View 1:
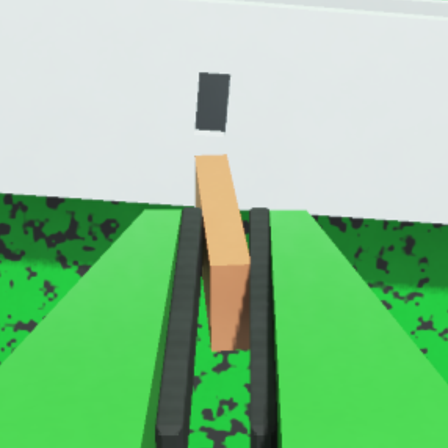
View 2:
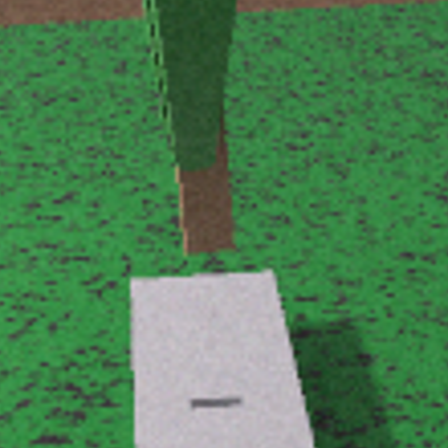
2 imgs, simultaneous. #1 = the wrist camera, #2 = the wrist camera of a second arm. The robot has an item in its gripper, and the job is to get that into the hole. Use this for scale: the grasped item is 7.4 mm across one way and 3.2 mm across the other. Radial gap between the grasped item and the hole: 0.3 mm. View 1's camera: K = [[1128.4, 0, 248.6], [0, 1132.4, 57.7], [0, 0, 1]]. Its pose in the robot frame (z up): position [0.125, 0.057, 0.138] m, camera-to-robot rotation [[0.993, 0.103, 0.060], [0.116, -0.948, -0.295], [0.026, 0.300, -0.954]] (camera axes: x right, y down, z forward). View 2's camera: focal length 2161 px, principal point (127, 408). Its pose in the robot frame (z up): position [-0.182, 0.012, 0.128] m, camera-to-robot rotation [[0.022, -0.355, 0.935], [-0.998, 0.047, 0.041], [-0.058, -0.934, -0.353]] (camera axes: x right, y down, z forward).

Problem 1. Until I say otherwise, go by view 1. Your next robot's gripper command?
Swing the item's rear end 4° left, pivoting on its tip. Turn it 5° clockwise, as seen from its rear end. Then guide it straight in.
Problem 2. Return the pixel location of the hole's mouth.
(212, 104)
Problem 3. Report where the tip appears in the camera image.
(211, 190)
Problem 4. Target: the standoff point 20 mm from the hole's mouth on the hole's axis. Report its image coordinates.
(211, 171)
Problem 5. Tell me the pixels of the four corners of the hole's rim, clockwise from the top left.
(199, 71), (230, 74), (225, 137), (194, 134)
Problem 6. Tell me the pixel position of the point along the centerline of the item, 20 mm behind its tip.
(226, 283)
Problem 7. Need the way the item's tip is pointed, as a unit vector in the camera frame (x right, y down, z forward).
[-0.10, -0.27, 0.96]
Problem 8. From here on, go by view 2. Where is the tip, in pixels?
(209, 250)
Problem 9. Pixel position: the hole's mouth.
(216, 402)
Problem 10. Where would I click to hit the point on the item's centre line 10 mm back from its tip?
(204, 184)
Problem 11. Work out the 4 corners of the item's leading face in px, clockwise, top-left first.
(184, 250), (232, 245), (235, 249), (186, 255)
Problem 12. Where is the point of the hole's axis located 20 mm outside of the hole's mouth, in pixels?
(210, 278)
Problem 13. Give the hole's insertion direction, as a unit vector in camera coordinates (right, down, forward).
[0.06, 0.93, 0.35]
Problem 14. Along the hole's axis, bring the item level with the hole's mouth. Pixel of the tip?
(216, 402)
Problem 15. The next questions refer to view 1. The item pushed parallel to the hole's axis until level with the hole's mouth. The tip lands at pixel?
(212, 105)
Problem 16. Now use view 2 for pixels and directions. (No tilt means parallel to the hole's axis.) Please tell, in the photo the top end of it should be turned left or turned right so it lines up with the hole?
right
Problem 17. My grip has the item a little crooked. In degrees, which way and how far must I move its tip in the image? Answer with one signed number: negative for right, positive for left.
2°
